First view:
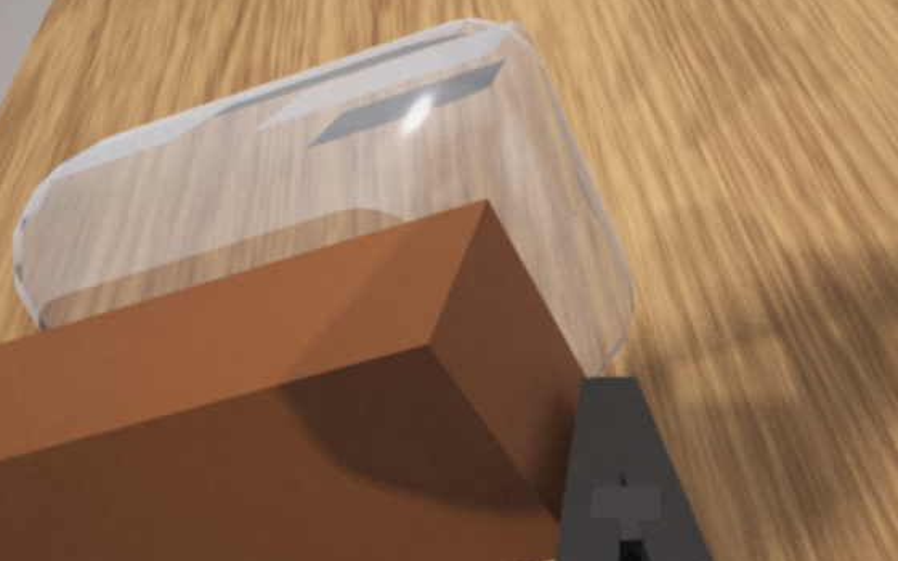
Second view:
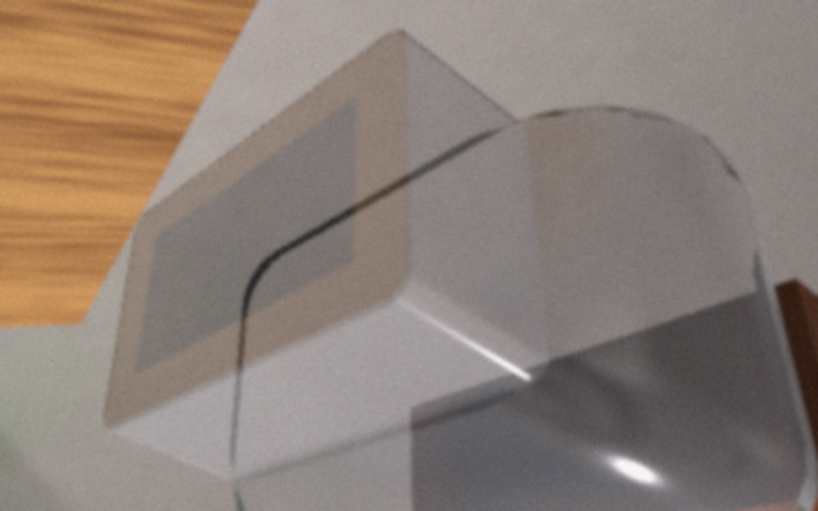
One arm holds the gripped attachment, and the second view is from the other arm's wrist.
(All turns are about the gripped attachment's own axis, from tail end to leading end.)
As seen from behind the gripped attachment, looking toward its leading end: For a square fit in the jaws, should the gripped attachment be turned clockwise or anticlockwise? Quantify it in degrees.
Clockwise, 19°
